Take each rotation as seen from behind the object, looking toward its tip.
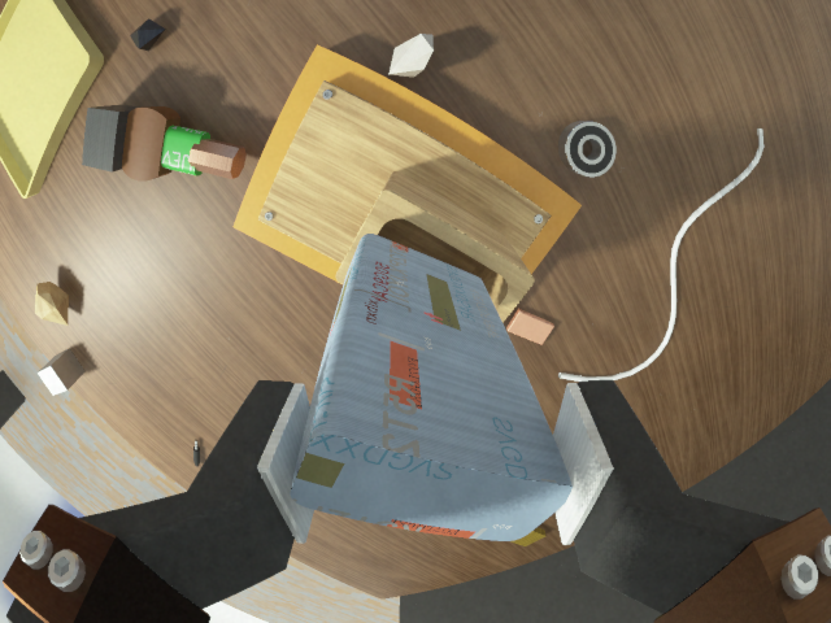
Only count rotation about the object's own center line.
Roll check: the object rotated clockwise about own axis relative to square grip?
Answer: Yes

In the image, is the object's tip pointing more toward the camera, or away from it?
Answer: Away

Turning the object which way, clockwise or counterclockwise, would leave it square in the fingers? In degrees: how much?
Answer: 26 degrees counterclockwise
